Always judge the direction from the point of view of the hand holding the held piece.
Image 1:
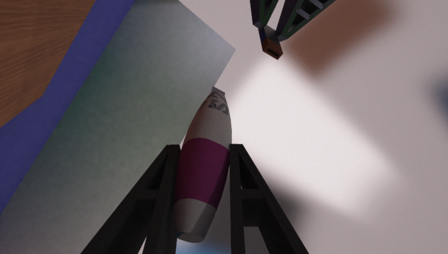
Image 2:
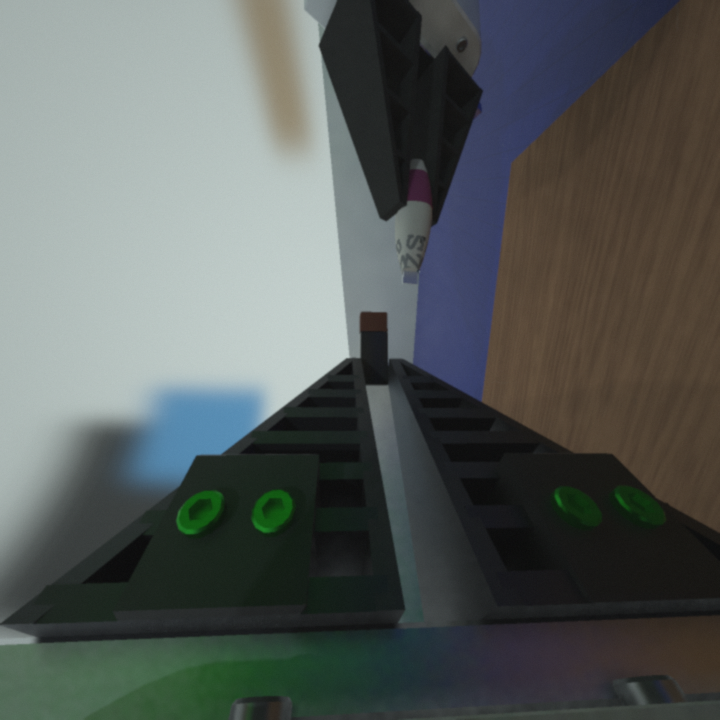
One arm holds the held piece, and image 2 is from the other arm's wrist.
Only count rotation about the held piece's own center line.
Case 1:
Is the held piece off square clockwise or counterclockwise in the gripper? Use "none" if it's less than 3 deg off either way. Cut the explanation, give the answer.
clockwise
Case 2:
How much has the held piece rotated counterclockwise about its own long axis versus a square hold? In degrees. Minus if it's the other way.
-32
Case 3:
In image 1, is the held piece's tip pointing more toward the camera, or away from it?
away
